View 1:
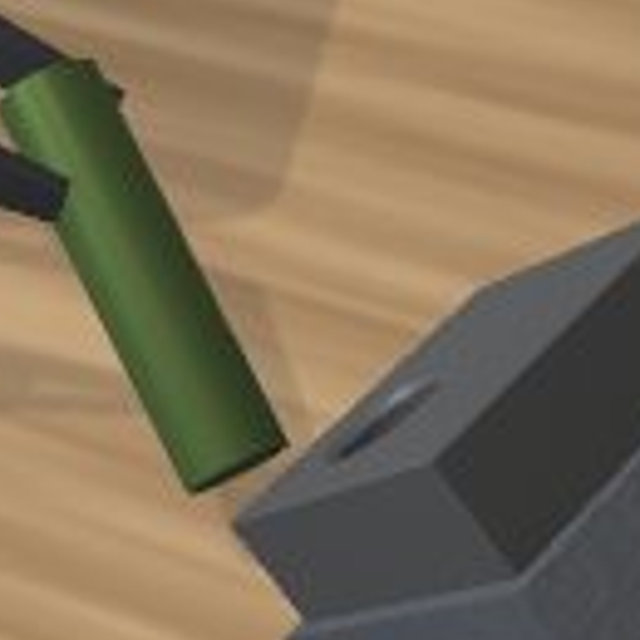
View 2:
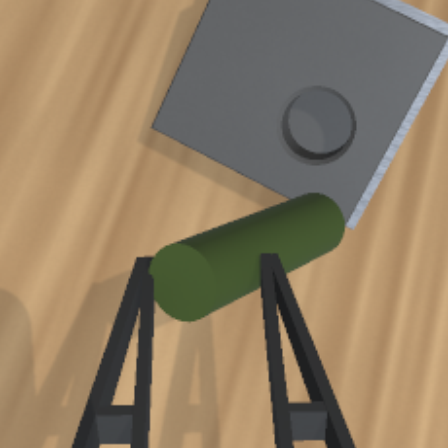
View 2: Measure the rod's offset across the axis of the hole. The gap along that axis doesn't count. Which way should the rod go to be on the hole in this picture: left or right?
left

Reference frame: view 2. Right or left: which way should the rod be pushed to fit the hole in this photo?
It should be pushed to the left.

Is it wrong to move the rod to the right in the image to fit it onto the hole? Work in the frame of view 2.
Yes

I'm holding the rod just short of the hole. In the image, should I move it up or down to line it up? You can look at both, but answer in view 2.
up

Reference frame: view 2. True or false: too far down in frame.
True

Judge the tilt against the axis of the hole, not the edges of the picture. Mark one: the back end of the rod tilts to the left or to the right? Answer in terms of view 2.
left

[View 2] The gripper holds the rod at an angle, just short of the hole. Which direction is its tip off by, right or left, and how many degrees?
Right, 20 degrees
